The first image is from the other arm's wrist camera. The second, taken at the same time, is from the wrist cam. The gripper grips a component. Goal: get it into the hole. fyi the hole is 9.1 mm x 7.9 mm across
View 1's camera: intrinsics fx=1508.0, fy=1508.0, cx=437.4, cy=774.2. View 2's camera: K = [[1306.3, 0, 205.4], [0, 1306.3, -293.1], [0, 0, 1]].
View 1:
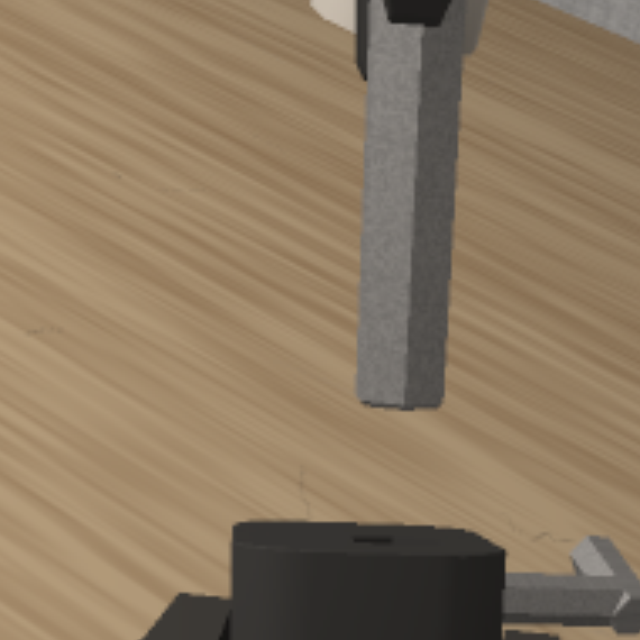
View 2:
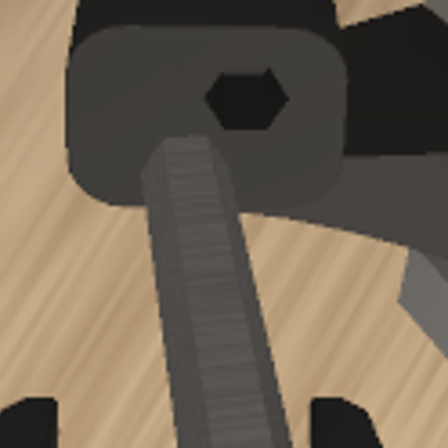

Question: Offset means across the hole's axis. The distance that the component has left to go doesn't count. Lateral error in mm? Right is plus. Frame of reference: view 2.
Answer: -6.4 mm

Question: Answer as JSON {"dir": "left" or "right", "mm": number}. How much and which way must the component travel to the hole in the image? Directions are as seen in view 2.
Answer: {"dir": "right", "mm": 6.4}

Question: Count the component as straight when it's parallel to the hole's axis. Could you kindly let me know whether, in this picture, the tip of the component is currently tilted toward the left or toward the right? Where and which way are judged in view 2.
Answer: The tip is tilted toward the left.

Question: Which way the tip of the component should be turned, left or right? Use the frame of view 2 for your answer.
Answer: It should be turned to the right.

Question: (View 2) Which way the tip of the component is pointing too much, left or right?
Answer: It points too much to the left.
